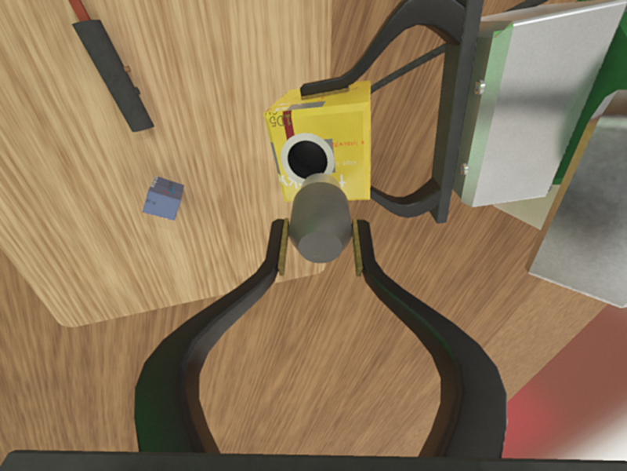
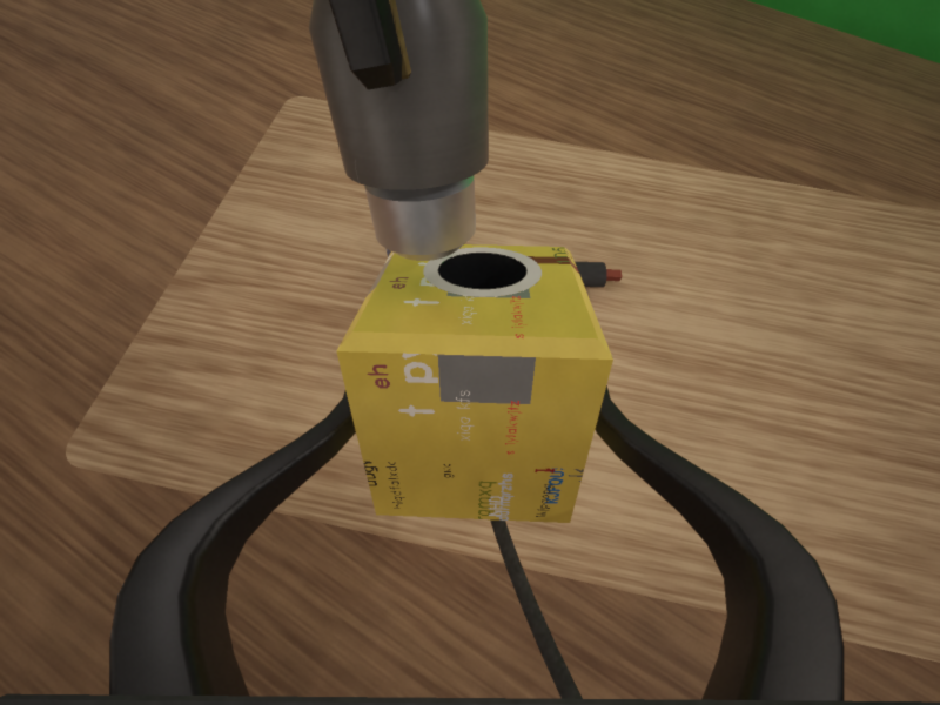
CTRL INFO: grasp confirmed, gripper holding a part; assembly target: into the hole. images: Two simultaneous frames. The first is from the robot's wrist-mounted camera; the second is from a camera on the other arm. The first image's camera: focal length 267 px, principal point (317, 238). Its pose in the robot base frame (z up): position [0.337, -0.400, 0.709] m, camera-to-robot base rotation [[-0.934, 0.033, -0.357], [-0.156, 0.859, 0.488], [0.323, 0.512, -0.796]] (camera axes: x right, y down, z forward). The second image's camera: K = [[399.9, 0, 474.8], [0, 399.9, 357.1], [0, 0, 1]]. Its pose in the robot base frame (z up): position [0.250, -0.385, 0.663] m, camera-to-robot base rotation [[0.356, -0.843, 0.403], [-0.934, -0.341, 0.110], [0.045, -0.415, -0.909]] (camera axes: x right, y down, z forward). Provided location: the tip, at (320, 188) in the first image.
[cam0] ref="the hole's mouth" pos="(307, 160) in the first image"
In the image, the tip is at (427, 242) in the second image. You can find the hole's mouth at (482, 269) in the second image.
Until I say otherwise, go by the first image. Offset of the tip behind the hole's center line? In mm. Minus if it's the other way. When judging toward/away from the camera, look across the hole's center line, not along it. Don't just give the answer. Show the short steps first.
The first image: tip at (320, 188), hole at (307, 160)
The second image: tip at (427, 242), hole at (482, 269)
Let g be the gap along the axis, d the offset away from the first image's camera, and s the offset to the right in the first image
s ≈ 9.7 mm
In the first image it looks 8.0 mm out along the axis: 0.44 g + 0.89 d - 0.08 s = 8.0
In the second image it looks 4.5 mm out along the axis: 0.91 g + 0.19 d - 0.36 s = 4.5
Solving: g = 7.5 mm, d = 6.2 mm
Answer: 6.2

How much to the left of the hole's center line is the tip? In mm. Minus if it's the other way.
-9.7

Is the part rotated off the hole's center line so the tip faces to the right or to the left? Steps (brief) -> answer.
Tip at (320, 188)
30 mm back along its center line: (320, 232)
If it were straight, that would be at (307, 231)
The difference has a component of 12.5 px to the right
At about 2.84 px/mm, that's 12.5 / 2.84 = 4.4 mm
Its rear end leans asin(4.4 / 30) = 8° that way, so its tip points to the left
Answer: Left
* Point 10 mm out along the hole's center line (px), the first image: (302, 171)
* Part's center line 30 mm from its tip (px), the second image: (400, 28)
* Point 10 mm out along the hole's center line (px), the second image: (483, 219)
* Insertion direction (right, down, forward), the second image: [-0.01, 0.81, 0.59]
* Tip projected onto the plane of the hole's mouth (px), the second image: (430, 280)
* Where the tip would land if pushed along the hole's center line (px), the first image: (323, 180)

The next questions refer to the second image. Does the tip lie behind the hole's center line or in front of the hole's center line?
In front
